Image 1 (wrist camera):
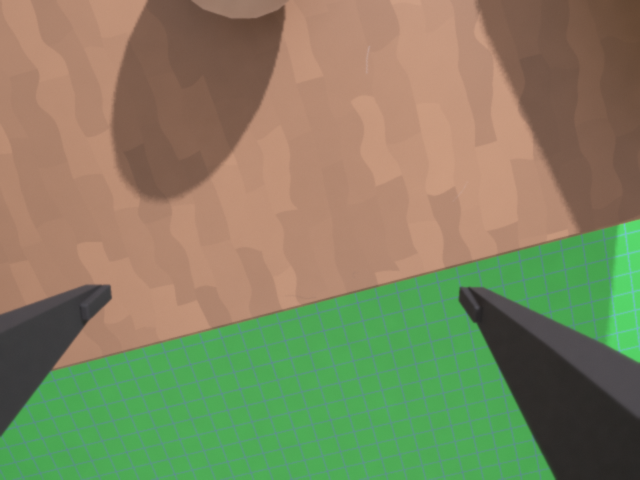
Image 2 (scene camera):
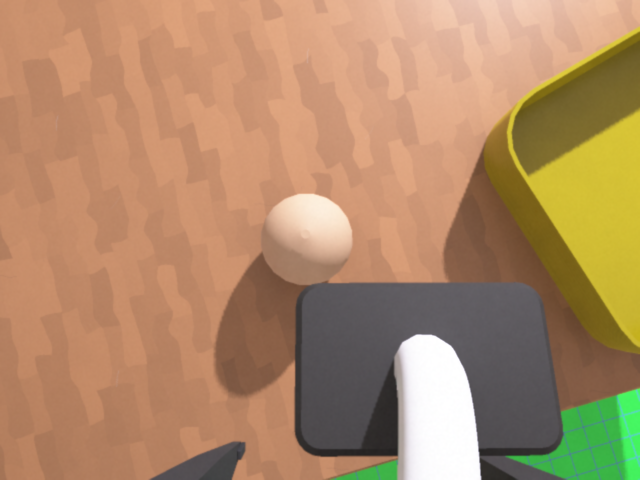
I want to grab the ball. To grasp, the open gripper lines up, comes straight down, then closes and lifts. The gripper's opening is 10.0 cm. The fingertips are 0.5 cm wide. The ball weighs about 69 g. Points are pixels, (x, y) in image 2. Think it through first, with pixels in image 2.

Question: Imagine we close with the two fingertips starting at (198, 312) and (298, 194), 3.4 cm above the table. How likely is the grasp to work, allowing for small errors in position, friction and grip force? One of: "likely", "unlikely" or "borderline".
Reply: Way in: a finger hits the ball at (300, 194).
Answer: unlikely
